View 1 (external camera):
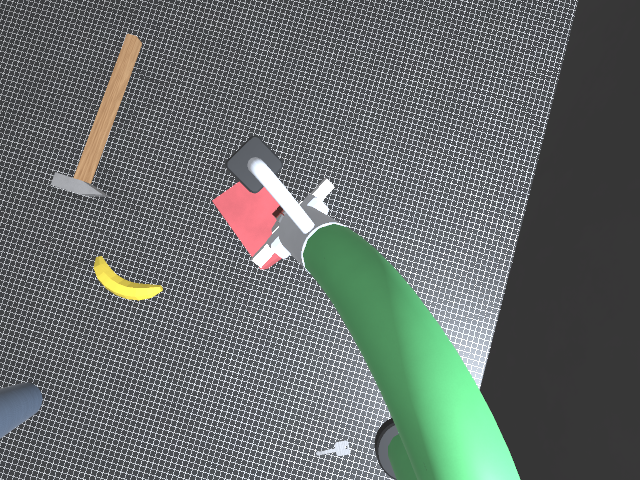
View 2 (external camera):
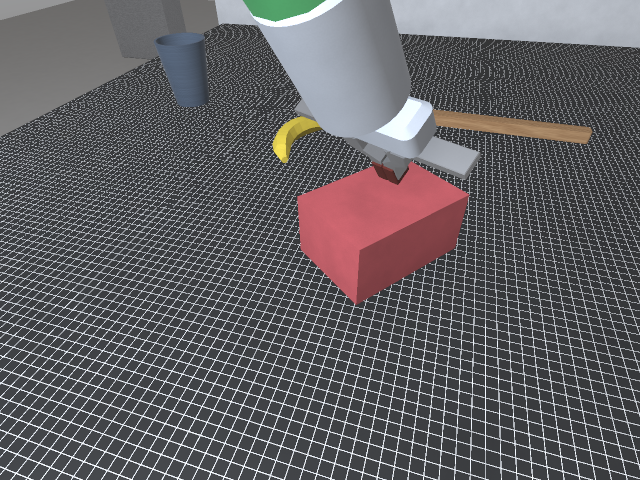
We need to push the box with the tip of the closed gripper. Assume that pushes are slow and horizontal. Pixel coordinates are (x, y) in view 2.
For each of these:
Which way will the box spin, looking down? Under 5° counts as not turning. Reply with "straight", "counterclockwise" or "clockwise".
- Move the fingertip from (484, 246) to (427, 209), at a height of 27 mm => counterclockwise
